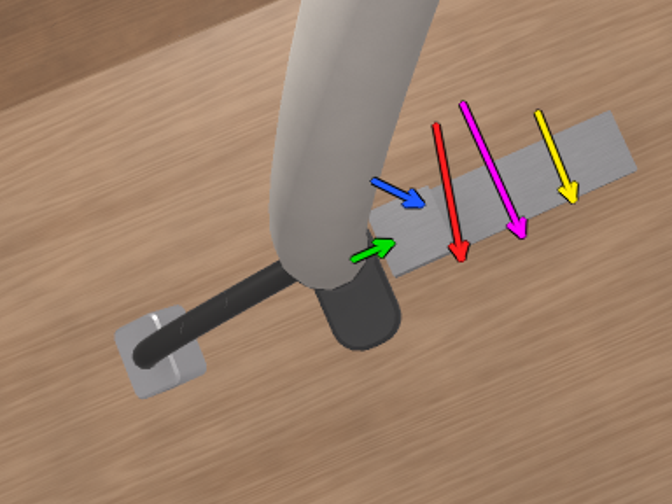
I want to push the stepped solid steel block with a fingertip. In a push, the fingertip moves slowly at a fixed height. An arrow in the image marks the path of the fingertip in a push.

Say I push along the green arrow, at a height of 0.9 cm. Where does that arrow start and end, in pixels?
From (353, 259) to (391, 242)

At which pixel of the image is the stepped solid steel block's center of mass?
(471, 207)

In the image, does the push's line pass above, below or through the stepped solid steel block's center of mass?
Through it

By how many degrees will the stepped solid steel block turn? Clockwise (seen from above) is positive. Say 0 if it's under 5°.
0
